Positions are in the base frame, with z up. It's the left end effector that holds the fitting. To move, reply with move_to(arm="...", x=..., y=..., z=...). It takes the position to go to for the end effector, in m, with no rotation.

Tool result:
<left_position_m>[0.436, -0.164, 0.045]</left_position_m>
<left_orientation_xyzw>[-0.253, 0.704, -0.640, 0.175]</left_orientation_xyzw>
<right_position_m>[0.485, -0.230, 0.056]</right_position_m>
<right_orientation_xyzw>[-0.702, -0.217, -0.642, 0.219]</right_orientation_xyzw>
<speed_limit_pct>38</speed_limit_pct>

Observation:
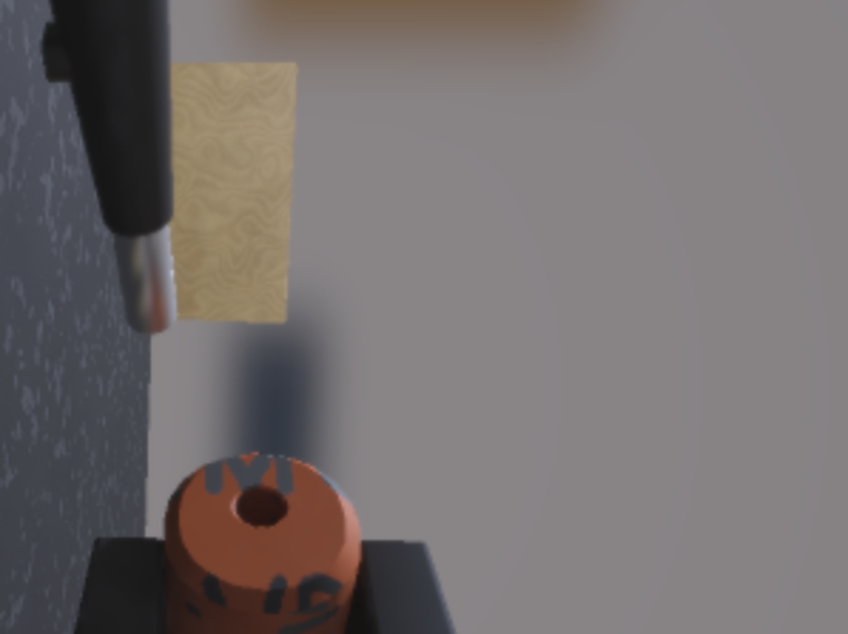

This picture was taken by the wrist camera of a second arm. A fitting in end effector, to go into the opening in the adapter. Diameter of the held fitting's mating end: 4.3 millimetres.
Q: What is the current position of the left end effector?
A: [0.436, -0.164, 0.045]
